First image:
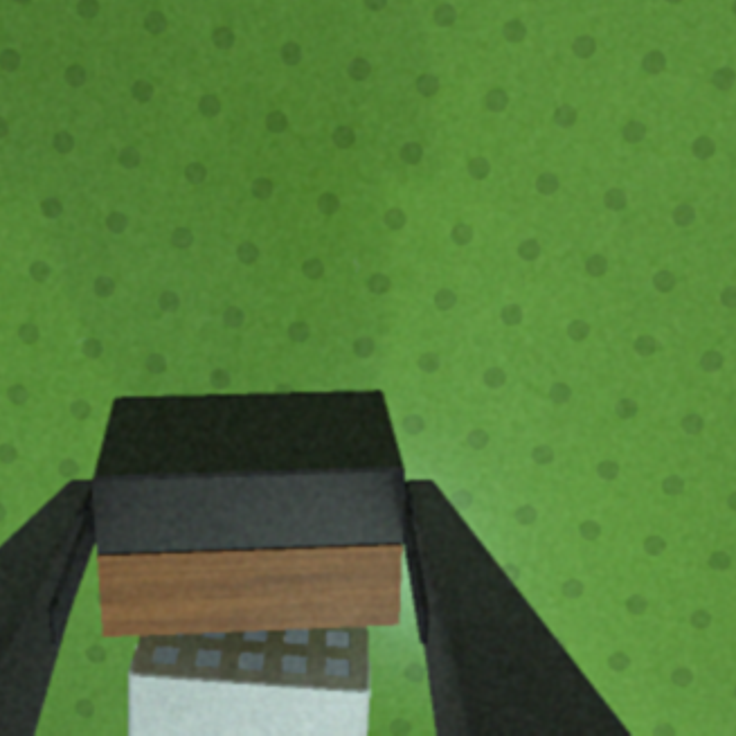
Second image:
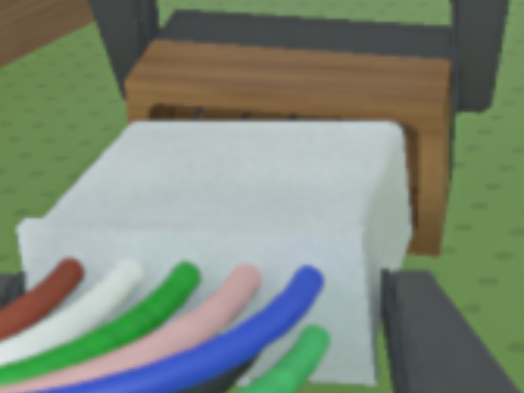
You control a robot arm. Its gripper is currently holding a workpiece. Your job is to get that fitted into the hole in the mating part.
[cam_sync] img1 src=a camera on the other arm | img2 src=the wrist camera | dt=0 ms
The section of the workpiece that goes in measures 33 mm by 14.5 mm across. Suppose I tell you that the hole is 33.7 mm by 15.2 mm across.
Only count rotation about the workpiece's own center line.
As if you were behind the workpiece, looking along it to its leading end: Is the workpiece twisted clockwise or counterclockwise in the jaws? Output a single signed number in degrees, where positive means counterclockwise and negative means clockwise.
5
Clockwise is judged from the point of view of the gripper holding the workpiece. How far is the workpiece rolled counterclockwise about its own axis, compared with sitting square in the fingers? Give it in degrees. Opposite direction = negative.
5
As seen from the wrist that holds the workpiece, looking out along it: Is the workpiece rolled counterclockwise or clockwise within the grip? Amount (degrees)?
counterclockwise, 5°
